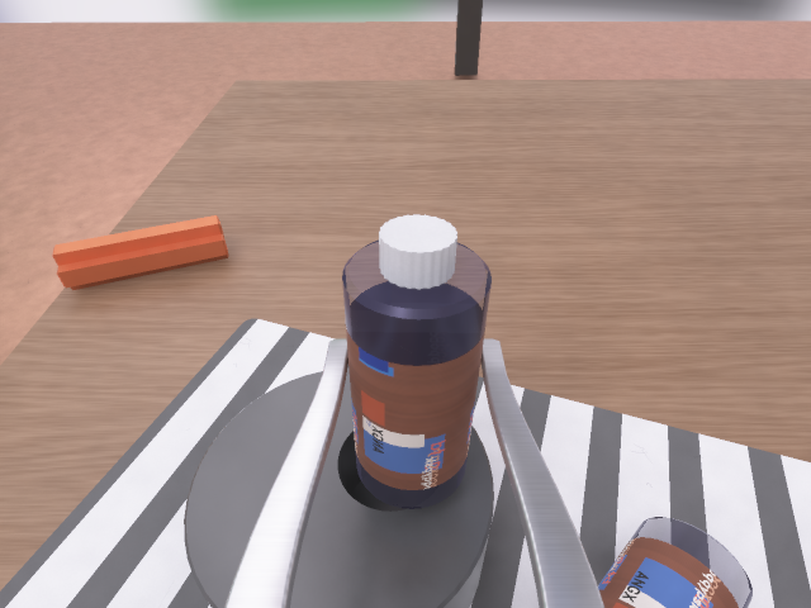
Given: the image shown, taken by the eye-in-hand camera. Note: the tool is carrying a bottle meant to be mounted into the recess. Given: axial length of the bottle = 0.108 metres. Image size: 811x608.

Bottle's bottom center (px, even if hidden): (411, 461)
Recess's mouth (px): (391, 459)
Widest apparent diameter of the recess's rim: 108 px
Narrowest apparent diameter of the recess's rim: 95 px
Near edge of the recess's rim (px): (392, 511)
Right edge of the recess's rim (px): (445, 457)
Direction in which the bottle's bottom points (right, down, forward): [-0.02, 0.80, 0.60]
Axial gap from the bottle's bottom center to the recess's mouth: 8.1 mm
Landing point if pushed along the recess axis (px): (411, 471)
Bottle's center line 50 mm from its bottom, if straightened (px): (410, 382)

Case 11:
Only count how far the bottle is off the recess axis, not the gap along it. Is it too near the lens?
Yes

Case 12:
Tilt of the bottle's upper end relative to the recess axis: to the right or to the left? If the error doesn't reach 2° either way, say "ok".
ok

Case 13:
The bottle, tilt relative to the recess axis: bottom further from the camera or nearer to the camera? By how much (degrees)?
Nearer, 4°
